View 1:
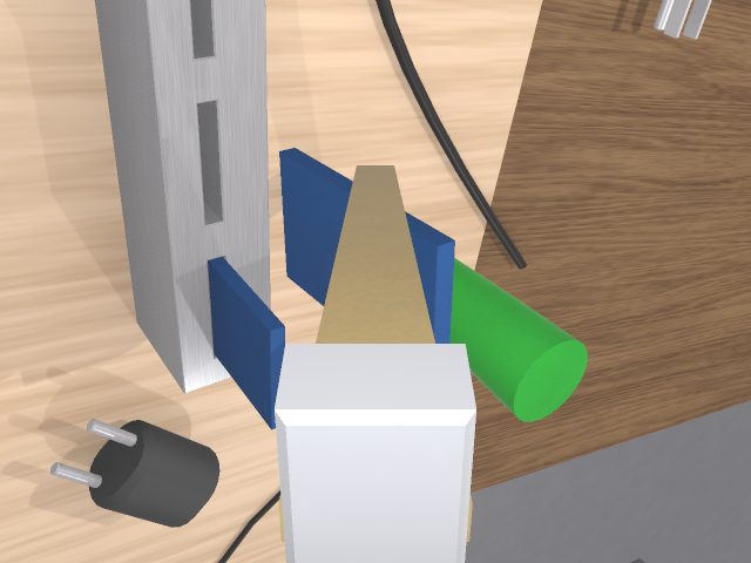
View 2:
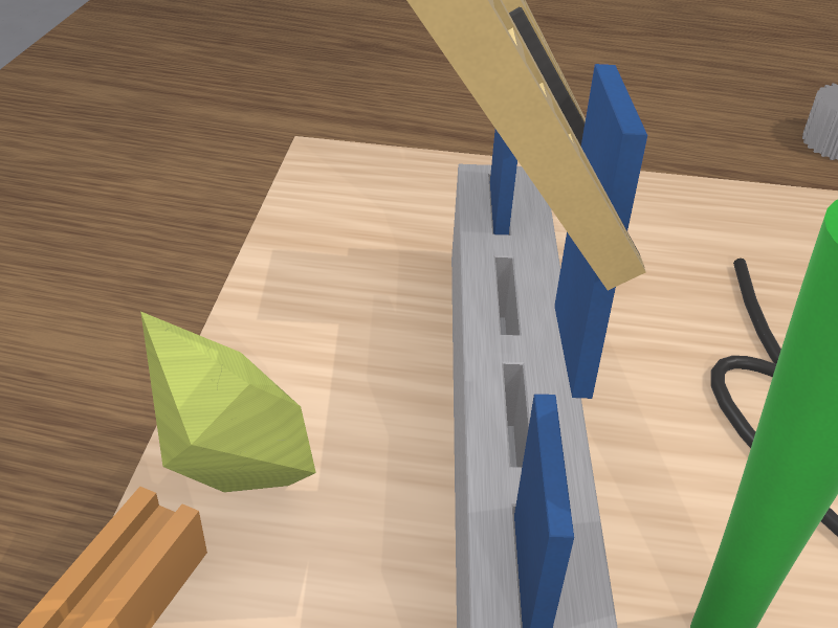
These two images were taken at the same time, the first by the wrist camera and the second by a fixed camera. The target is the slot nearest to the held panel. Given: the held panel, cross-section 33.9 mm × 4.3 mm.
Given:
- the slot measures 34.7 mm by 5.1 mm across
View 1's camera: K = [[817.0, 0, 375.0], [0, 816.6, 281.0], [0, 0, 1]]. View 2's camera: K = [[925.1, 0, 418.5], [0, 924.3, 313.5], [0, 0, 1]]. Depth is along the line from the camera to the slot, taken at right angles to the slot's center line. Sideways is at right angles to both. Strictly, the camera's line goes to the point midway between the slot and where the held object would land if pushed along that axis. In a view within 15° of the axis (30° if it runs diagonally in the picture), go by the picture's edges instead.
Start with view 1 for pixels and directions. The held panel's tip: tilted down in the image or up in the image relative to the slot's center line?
Down
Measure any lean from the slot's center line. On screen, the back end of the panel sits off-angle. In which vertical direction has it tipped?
Up
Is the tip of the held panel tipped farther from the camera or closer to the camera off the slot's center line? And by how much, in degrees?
Farther, 4°
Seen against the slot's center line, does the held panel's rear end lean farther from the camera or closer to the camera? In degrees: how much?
Closer, 4°
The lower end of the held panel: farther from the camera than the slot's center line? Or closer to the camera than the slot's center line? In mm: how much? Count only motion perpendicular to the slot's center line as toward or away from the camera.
Farther, 9 mm
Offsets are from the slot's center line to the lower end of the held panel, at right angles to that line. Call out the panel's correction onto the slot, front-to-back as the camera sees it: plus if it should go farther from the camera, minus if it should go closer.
-9 mm
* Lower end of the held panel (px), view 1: (290,214)
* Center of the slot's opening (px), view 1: (211,165)
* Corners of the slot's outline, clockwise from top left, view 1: (197,104), (217,101), (223,221), (206,225)
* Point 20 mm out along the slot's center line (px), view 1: (245,198)
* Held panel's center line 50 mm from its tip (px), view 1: (411,298)
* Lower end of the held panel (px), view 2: (571,350)
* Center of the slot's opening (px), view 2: (517,411)
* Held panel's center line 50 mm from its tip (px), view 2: (609,147)
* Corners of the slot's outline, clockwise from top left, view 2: (503,362), (522,363), (532,466), (510,465)
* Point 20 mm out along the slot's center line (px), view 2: (525,352)
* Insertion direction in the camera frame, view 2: [-0.03, 0.76, 0.65]
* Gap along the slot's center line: 25 mm
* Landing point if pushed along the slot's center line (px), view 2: (557,425)
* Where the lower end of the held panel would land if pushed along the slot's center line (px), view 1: (245,172)
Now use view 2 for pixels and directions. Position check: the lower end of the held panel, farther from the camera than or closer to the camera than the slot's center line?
Closer
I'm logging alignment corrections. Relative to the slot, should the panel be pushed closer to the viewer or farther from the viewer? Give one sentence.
It should be pushed farther from the viewer.
